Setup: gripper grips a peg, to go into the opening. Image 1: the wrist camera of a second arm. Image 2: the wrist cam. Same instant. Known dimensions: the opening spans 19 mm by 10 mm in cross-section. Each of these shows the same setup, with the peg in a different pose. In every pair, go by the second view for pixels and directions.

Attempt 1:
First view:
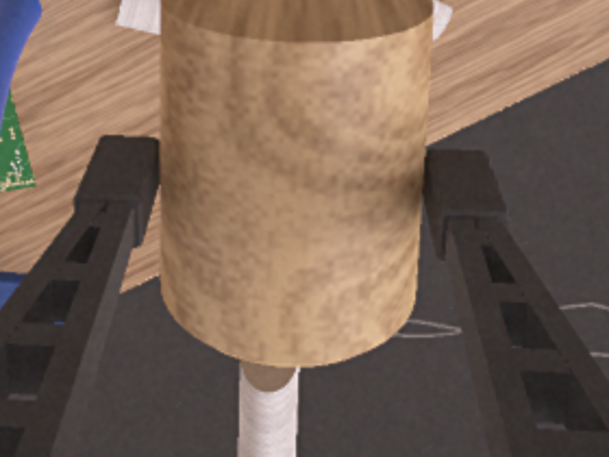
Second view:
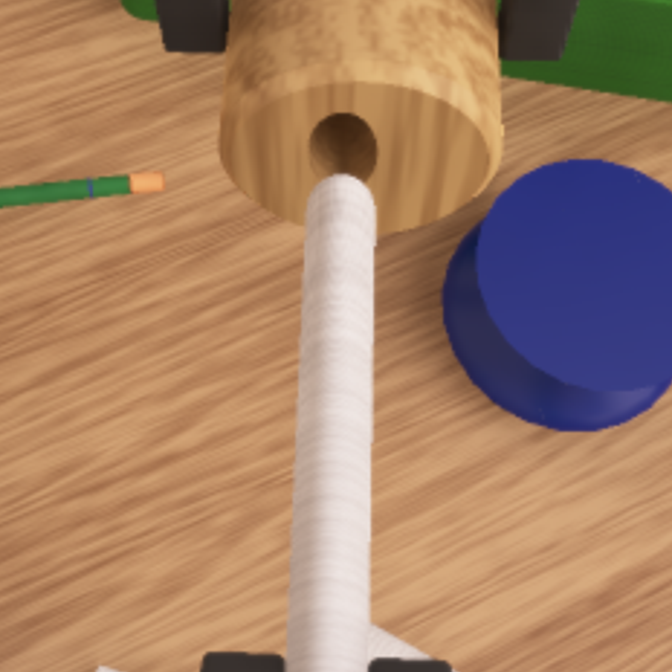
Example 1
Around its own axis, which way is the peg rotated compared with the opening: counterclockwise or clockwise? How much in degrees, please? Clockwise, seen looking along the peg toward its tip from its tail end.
0°
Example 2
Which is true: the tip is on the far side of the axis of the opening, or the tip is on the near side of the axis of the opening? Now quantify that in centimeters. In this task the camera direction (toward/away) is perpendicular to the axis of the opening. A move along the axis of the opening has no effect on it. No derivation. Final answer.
0.0 cm
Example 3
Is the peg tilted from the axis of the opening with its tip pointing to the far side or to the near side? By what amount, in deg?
0°
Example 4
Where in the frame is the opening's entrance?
(342, 154)
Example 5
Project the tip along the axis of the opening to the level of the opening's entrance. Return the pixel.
(342, 154)

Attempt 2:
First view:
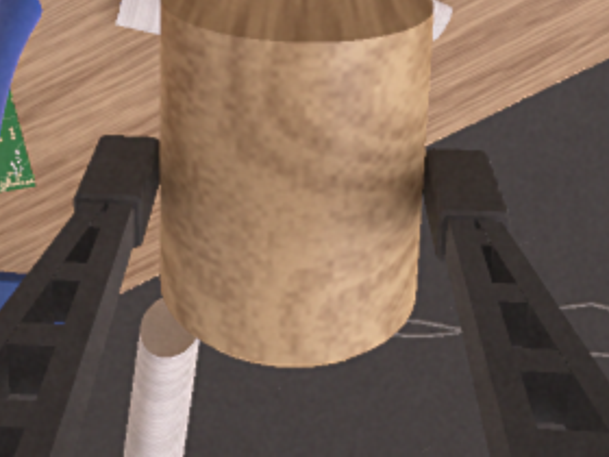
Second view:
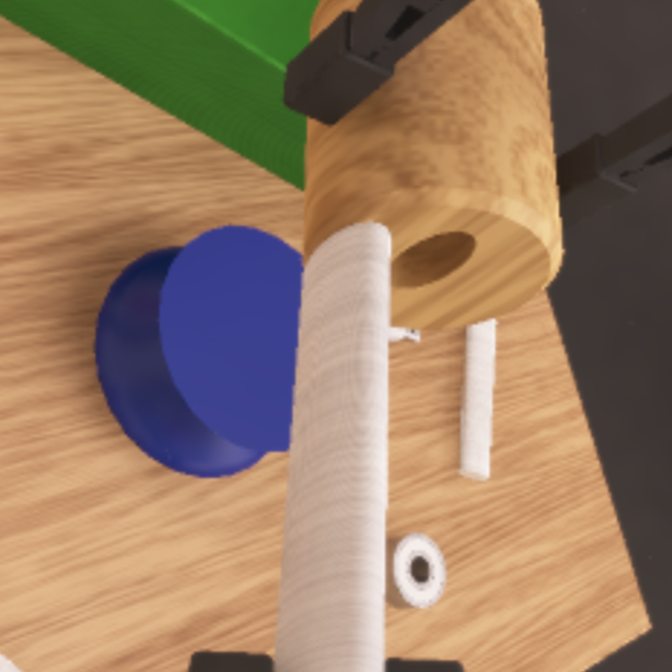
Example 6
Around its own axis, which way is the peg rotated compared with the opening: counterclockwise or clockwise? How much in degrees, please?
counterclockwise, 2°
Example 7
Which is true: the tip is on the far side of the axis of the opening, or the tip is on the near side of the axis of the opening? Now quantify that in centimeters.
near side, 1.0 cm
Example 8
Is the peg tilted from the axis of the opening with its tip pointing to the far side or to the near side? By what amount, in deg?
far side, 9°
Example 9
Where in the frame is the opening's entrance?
(429, 261)
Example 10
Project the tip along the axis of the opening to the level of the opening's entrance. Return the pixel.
(346, 227)

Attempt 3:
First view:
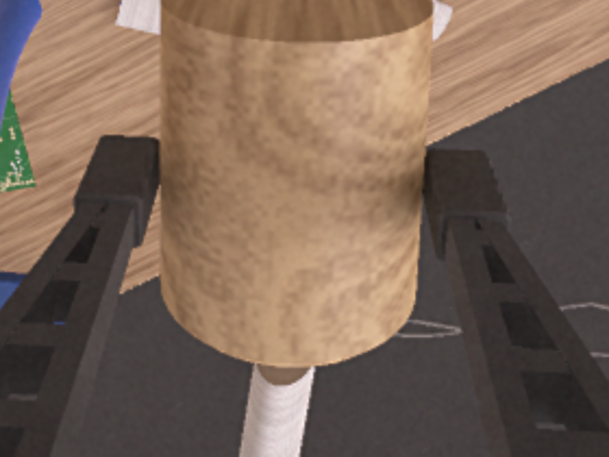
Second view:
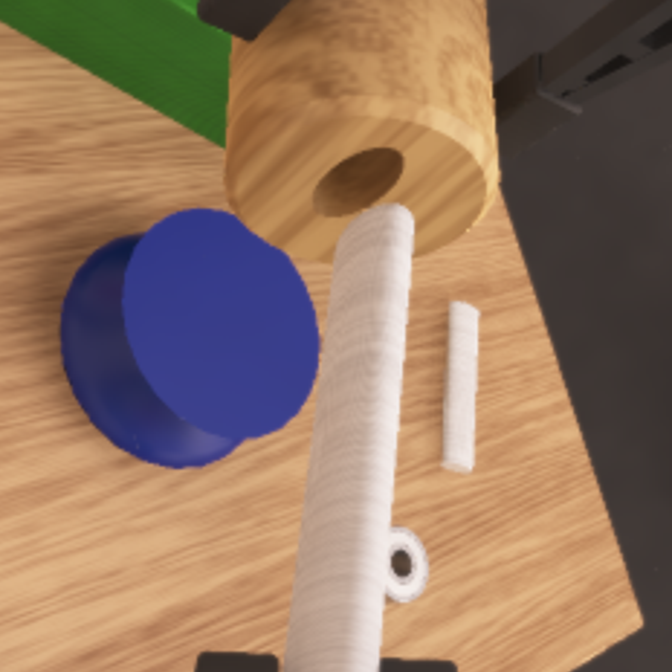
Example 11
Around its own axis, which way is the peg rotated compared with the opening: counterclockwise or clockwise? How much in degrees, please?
counterclockwise, 12°
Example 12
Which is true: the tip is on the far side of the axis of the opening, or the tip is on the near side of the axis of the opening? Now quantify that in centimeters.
far side, 0.2 cm
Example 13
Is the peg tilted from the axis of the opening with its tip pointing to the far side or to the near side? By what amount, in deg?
far side, 4°
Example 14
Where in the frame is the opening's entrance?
(356, 183)
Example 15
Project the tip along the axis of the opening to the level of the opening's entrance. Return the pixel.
(372, 190)

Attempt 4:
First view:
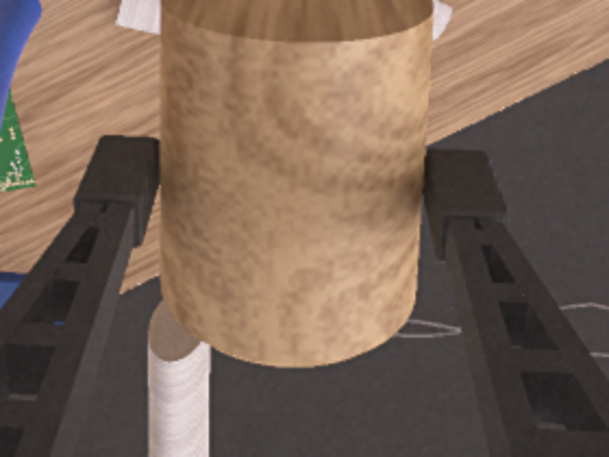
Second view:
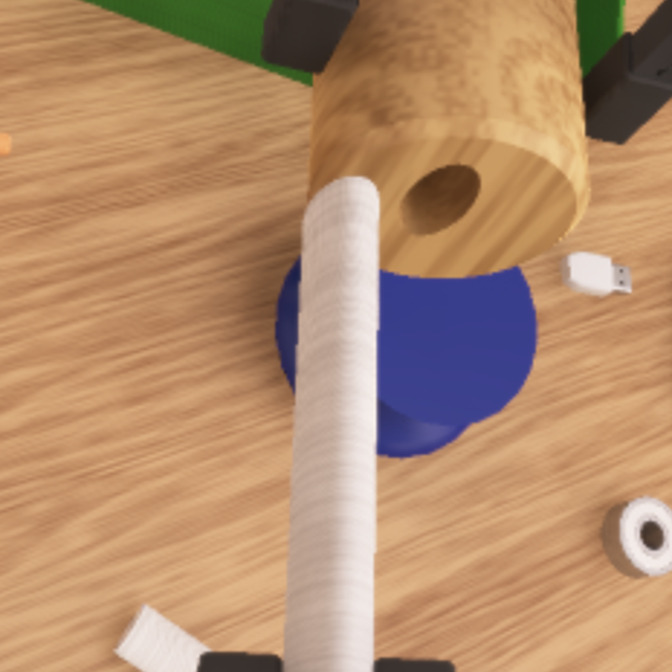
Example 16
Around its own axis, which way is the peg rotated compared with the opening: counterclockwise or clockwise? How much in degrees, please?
counterclockwise, 3°
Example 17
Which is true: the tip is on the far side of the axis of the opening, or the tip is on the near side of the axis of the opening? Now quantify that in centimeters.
near side, 0.5 cm
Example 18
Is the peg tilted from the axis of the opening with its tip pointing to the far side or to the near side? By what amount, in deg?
0°
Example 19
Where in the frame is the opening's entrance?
(438, 201)
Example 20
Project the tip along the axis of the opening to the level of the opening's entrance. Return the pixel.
(341, 181)

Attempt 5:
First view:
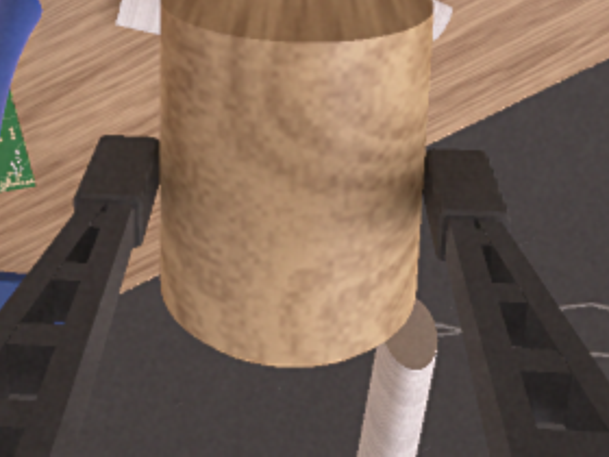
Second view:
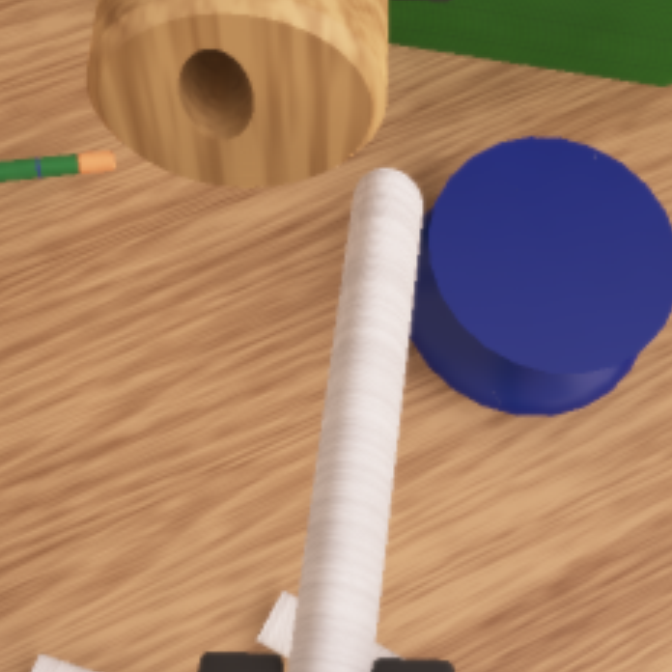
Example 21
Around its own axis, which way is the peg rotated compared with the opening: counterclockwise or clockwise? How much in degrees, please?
counterclockwise, 3°
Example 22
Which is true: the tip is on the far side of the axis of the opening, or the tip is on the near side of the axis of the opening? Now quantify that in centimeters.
far side, 0.7 cm
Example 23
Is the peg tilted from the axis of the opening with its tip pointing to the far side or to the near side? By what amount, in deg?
near side, 3°
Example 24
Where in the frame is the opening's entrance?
(216, 97)
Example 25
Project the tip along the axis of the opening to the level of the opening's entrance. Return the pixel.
(388, 139)

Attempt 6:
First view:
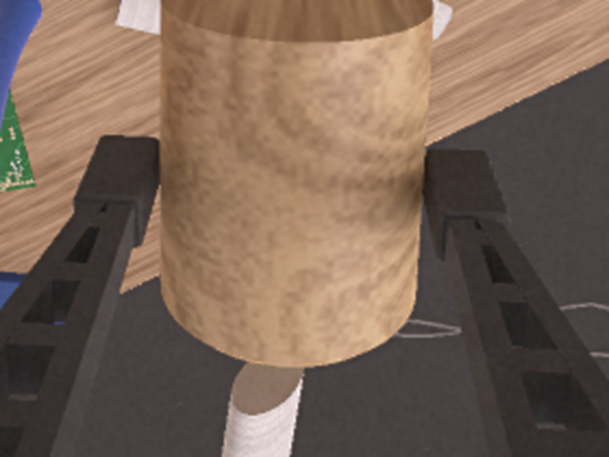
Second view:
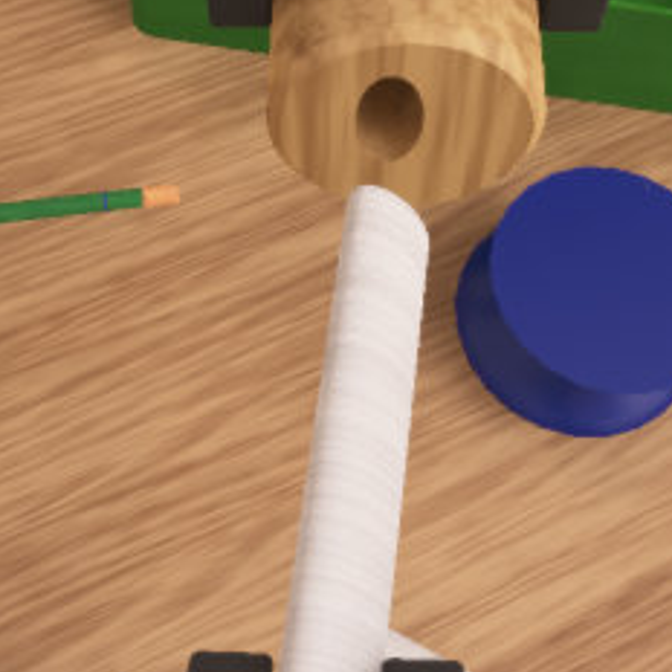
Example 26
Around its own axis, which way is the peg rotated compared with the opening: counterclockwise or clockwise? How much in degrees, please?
counterclockwise, 26°
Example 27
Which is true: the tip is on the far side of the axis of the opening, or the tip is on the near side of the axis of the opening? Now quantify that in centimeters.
far side, 0.2 cm
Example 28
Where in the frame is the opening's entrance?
(389, 121)
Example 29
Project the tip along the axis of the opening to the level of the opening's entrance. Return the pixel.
(387, 130)
